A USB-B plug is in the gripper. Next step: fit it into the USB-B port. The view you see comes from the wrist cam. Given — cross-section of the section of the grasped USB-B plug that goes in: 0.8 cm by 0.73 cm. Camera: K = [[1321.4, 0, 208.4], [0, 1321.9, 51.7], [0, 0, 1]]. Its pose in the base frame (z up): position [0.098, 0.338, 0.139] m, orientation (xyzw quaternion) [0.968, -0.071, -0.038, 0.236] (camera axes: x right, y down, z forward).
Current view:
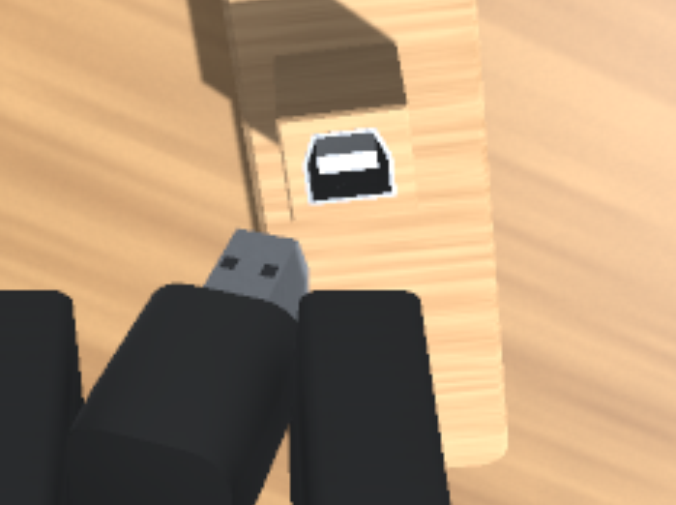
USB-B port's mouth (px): (348, 166)
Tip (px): (266, 266)
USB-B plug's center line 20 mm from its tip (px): (193, 407)
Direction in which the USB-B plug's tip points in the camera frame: [0.32, -0.40, 0.86]
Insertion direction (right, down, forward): [0.04, -0.46, 0.89]
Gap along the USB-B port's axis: 24.7 mm
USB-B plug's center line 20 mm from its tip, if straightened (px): (266, 426)
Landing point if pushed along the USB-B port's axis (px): (266, 125)
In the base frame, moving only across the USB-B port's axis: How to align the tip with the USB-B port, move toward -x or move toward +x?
+x
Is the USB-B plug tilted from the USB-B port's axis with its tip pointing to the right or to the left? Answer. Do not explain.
Right
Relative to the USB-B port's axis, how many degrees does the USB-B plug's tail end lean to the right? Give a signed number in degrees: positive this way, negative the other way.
-16.0
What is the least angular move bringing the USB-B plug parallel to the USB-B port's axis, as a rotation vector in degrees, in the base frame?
[5, 16, 0]
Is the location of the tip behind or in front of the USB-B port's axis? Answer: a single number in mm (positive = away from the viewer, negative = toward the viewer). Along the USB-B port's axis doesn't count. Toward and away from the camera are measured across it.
-5.5
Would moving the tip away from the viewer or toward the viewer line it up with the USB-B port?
Away
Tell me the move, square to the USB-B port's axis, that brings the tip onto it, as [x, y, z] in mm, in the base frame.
[8.0, -6.2, 0.0]
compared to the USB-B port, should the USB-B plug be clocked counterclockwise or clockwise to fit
counterclockwise
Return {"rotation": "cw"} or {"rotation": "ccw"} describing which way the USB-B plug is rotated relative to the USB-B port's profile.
{"rotation": "cw"}
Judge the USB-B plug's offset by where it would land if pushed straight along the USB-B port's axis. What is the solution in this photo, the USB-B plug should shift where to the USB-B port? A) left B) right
B
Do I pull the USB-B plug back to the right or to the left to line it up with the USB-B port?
right
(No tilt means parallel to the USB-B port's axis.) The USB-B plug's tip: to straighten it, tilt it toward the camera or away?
Toward, by 4.0°.
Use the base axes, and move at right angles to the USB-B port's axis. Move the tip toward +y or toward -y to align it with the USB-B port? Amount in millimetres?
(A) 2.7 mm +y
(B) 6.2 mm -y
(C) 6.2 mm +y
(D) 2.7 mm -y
B
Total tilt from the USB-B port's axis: 16.4°
